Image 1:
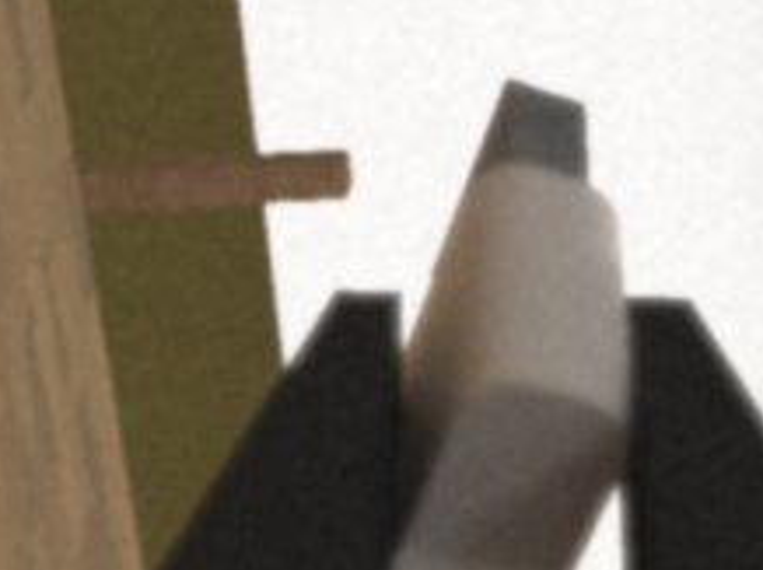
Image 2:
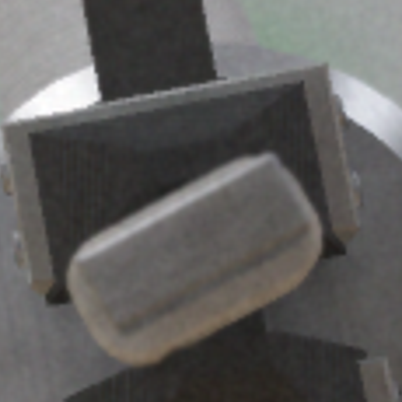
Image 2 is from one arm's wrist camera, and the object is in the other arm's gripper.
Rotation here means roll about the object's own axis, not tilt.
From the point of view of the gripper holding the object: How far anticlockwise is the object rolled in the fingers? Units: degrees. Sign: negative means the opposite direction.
-19
